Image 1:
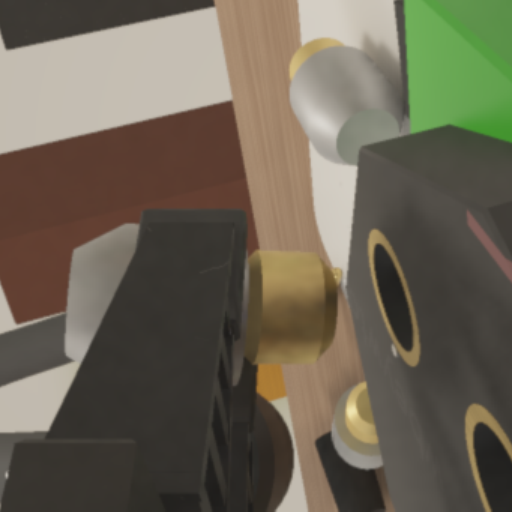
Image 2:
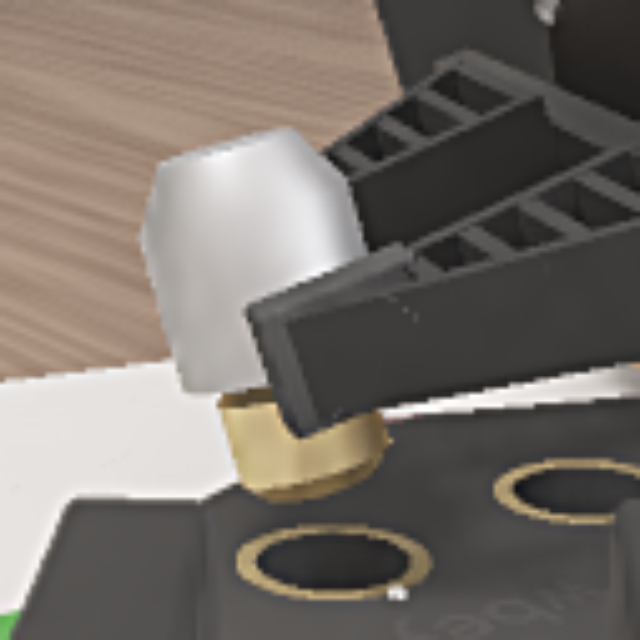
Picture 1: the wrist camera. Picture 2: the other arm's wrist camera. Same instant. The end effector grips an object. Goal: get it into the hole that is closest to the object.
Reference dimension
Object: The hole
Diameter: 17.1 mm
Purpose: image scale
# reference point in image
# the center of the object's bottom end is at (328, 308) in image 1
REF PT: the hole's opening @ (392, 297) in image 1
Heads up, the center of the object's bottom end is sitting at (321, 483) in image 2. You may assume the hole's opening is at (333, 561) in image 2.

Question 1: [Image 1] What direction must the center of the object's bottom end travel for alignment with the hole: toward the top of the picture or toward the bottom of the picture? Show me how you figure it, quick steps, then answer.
Tip at (328, 308), hole at (392, 297)
Gap along the axis ≈ 9.7 mm
Pushed straight in, it lands at (388, 290)
Its miss has a component of 7.2 px toward the top of the picture
Scale that way ≈ 6.61 px/mm
Offset = 7.2 / 6.61 = 1.1 mm
Answer: Down
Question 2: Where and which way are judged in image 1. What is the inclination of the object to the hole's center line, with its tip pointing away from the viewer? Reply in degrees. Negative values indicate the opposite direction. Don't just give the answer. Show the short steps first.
If it were straight, the object would be seen about 81° from end-on
It's seen about 77° from end-on
Its rear end leans 81 - 77 = 4° toward the viewer, so its tip points away from the viewer
Answer: 4
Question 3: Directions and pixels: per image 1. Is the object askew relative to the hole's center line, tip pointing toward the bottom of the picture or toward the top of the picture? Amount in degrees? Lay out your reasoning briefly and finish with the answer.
Tip at (328, 308)
30 mm back along its center line: (127, 303)
If it were straight, that would be at (133, 364)
The difference has a component of 60.1 px toward the top of the picture
At about 6.95 px/mm, that's 60.1 / 6.95 = 8.6 mm
Its rear end leans asin(8.6 / 30) = 17° that way, so its tip points toward the bottom of the picture
Answer: 17° down
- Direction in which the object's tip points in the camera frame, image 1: [0.97, 0.06, 0.22]
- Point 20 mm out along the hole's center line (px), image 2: (334, 390)
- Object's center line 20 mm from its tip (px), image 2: (270, 308)
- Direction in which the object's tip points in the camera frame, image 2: [0.26, 0.96, -0.01]
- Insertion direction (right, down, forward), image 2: [-0.01, 0.99, 0.11]
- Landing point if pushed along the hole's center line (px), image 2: (321, 566)
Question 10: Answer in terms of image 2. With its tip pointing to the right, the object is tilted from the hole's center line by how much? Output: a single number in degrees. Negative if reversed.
16
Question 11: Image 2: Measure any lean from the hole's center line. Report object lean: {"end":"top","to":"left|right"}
{"end":"top","to":"left"}
